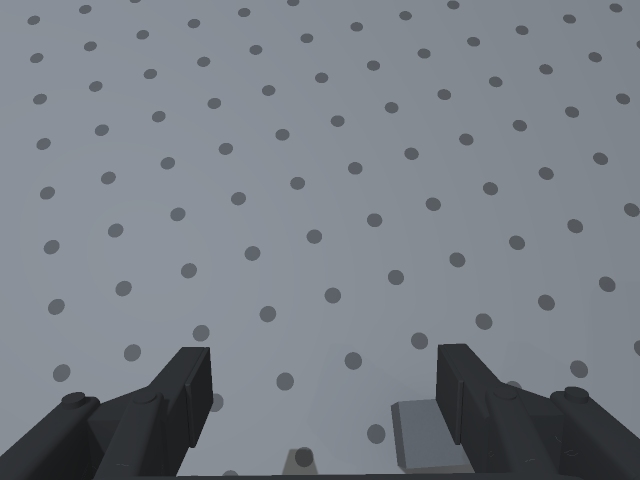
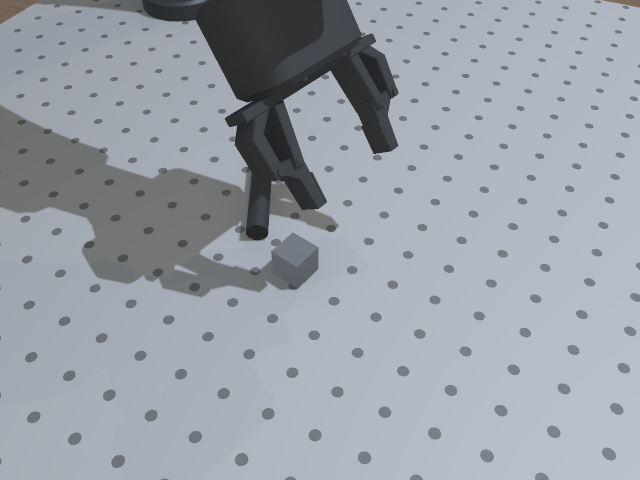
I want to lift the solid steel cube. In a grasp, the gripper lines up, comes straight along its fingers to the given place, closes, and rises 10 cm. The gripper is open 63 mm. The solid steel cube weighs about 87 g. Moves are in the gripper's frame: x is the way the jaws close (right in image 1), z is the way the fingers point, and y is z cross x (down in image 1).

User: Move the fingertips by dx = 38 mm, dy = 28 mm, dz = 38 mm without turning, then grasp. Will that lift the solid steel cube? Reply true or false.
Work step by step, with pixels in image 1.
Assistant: Open fingertips: [340, 392] and [511, 391]
Their height above the table: 22 mm
Way in: clear.
The fingers overlap it by 6 mm from their tips.
Width at the pads: 22 mm
Once gripped, the pads press on it head-on.
Weight: about 87 g
Center of mass: [427, 432]
The pads can hold that.
Answer: true

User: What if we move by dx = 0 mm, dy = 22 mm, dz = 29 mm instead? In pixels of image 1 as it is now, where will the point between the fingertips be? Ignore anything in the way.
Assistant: [324, 391]

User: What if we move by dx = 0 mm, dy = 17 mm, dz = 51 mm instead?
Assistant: [323, 349]

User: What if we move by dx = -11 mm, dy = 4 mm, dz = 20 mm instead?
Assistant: [290, 354]

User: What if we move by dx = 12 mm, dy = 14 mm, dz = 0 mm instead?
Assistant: [365, 417]
